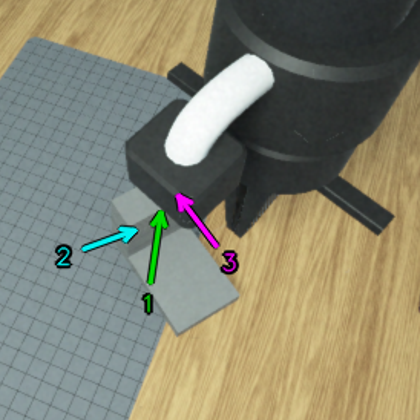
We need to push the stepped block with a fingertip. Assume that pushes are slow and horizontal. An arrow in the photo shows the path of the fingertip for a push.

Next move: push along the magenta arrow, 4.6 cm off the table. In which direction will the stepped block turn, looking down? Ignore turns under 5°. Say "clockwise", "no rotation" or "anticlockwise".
anticlockwise
